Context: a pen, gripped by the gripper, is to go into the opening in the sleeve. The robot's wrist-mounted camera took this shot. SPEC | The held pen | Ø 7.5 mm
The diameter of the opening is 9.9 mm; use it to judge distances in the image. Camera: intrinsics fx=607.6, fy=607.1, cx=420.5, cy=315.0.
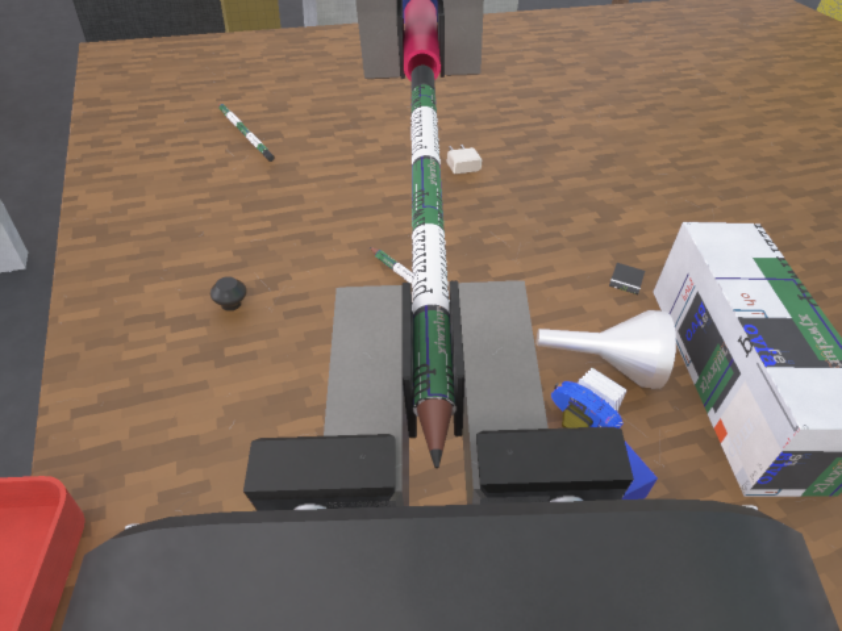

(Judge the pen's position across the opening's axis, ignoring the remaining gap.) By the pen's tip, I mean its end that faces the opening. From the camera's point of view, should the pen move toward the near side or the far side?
Toward the far side.
